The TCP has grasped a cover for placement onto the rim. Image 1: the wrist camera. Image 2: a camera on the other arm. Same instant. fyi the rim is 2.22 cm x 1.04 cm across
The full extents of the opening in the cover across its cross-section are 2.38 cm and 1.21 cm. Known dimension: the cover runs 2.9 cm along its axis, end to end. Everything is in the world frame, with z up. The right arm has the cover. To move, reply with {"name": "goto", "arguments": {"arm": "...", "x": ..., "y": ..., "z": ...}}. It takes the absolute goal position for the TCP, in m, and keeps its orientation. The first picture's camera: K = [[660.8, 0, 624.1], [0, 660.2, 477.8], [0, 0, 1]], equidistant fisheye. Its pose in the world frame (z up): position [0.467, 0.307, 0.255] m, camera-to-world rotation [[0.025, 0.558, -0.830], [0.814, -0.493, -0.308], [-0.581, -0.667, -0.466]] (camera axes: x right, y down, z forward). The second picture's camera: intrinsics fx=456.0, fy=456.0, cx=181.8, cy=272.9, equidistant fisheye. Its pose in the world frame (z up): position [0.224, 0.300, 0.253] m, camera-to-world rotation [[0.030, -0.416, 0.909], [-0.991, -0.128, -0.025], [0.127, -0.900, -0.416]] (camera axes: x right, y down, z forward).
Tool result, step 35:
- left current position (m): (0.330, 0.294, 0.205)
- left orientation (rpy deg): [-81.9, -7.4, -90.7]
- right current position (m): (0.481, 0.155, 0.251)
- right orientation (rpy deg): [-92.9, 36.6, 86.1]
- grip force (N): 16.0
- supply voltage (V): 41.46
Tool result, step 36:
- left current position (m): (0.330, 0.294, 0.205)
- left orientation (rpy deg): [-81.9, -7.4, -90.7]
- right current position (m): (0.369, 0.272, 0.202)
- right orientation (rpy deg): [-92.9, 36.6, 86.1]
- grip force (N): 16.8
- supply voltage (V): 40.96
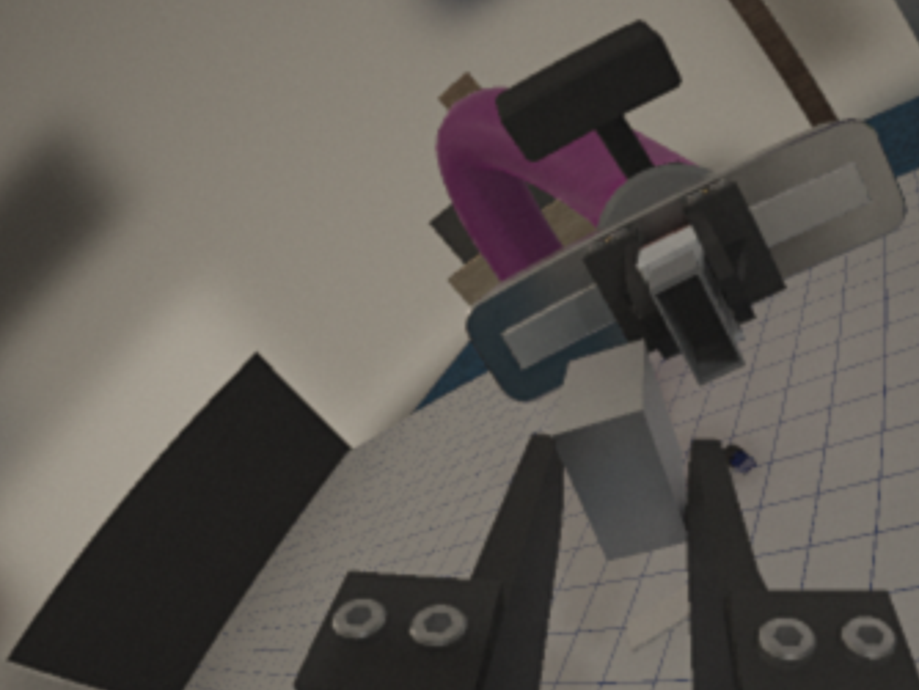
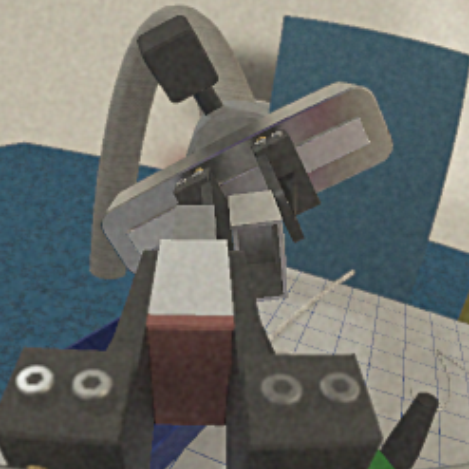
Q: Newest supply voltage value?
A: 40.96 V
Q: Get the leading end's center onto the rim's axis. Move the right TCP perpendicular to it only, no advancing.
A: {"name": "goto", "arguments": {"arm": "right", "x": 0.368, "y": 0.293, "z": 0.208}}
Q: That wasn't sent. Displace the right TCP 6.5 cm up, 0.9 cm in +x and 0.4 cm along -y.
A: {"name": "goto", "arguments": {"arm": "right", "x": 0.378, "y": 0.268, "z": 0.267}}
